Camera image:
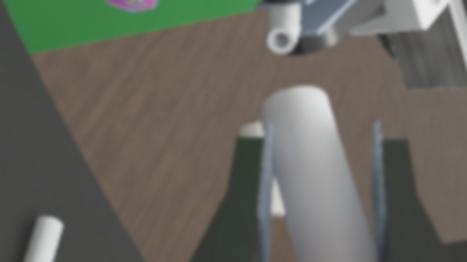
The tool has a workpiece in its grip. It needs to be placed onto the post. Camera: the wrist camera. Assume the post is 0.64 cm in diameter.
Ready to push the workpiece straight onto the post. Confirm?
No. Swing the workpiece's tail end 17° left and 31° closer to the camera, pivoting on its leading end. Move the workpiece 2.8 mm left and 1.9 mm closer to the camera. Then slide it straight on.
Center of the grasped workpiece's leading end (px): (292, 105)
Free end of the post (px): (281, 40)
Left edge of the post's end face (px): (268, 39)
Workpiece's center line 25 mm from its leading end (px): (333, 245)
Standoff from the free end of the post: 23.1 mm
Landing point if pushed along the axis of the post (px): (295, 51)
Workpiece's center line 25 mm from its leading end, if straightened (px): (287, 187)
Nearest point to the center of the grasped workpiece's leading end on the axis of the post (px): (275, 93)
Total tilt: 35°
